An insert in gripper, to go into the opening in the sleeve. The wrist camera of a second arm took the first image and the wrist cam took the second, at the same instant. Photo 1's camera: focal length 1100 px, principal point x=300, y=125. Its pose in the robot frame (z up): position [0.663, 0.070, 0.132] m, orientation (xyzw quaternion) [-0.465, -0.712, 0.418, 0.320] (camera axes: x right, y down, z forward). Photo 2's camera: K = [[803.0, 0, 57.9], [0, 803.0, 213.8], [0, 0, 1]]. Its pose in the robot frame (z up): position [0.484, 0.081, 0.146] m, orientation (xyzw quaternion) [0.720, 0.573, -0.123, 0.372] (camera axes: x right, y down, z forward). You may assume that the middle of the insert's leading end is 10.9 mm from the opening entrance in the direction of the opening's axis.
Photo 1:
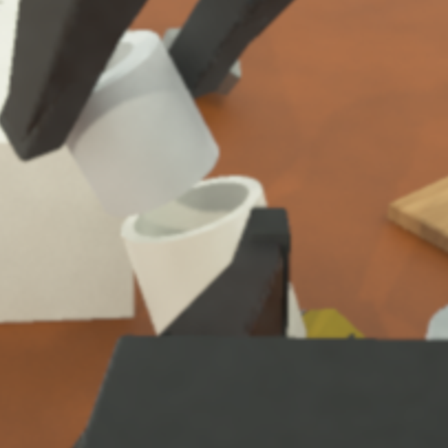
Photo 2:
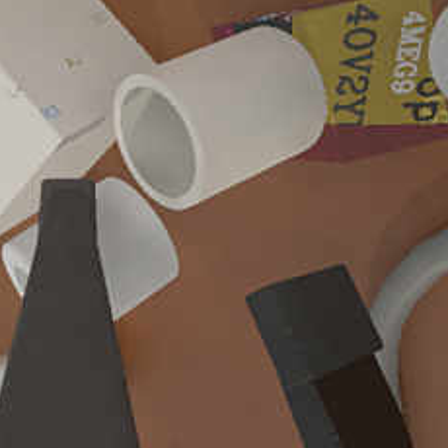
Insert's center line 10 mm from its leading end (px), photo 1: x=131, y=126
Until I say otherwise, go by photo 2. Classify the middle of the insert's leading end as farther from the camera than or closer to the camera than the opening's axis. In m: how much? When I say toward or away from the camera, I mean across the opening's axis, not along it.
0.0008 m closer
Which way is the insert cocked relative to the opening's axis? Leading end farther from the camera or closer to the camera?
Closer
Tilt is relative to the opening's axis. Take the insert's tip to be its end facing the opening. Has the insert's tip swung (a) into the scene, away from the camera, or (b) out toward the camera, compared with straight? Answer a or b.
b
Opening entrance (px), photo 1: x=191, y=208
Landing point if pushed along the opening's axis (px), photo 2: x=187, y=205
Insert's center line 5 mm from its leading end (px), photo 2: x=115, y=244
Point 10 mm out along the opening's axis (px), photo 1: x=174, y=156
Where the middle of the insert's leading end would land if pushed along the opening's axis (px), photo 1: x=181, y=237
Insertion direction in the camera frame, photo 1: [0.27, 0.92, 0.30]
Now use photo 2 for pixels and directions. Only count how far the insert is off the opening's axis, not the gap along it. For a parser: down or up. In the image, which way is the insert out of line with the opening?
down
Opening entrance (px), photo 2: x=156, y=143
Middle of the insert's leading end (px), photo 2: x=138, y=228
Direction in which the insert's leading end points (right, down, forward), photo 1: [0.40, 0.82, 0.40]
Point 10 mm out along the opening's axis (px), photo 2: x=110, y=163
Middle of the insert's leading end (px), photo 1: x=160, y=177
